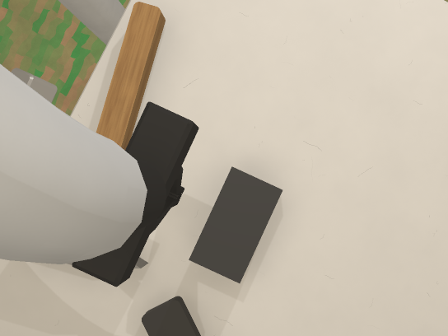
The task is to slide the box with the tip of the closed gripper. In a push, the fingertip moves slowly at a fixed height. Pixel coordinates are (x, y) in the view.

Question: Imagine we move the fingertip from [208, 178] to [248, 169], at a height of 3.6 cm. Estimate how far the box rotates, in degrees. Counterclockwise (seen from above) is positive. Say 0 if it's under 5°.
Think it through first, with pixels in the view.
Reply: In the view, it goes mostly right.
The center of mass is at [237, 222].
The push's line passes above the center of mass.
Pushing right, above the center of mass, turns it clockwise.
Answer: -24
